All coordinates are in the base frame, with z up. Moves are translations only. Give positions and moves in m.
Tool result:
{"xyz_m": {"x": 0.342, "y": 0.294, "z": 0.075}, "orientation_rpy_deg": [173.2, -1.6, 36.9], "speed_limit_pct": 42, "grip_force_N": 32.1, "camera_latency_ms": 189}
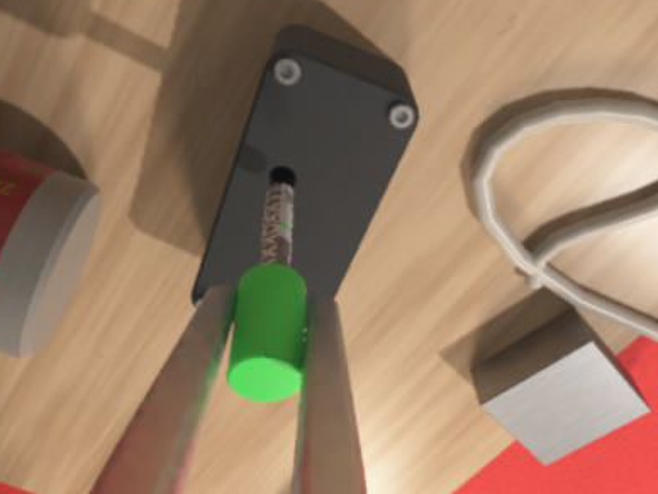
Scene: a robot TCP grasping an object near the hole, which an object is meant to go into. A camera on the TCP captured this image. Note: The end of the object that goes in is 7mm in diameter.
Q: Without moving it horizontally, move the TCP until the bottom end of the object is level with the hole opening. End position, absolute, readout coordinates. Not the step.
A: {"x": 0.342, "y": 0.294, "z": 0.066}
